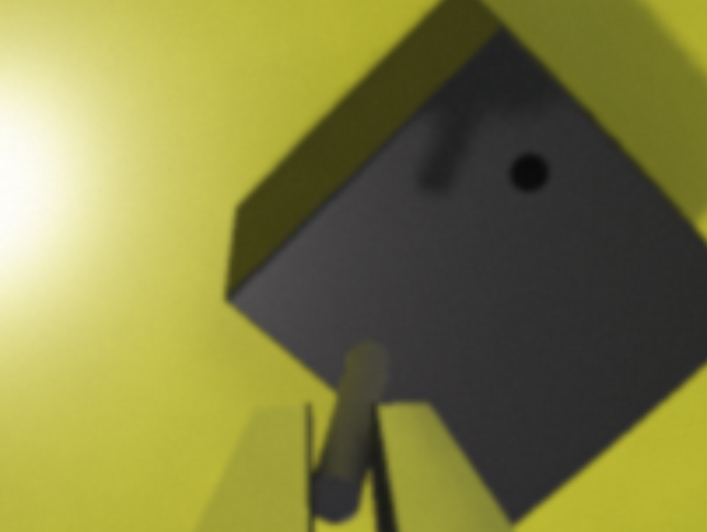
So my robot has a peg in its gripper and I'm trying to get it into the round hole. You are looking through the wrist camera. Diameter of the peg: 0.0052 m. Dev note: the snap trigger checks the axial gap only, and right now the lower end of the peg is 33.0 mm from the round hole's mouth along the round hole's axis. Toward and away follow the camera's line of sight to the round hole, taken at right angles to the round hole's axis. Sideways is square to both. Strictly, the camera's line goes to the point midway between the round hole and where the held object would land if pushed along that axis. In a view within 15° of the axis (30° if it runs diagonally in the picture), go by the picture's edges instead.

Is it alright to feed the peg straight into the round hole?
No. Swing the peg's tail end 5° right and 10° to the far side, pivoting on its tip. Shift the peg 28.9 mm right and 3.8 mm to the near side. Then push it straight in.

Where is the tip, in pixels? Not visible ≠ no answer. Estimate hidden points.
(368,360)

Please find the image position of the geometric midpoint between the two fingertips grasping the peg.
(341,439)

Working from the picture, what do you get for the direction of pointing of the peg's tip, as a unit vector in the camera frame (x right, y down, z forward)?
[0.20, -0.25, 0.95]

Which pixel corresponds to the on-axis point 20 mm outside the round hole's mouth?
(558,222)

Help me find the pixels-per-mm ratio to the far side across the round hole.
6.3

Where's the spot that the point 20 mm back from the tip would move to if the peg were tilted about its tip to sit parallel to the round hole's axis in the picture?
(379,447)

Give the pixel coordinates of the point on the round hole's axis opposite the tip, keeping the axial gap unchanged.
(580,261)

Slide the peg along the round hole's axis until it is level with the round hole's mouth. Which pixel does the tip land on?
(355,256)
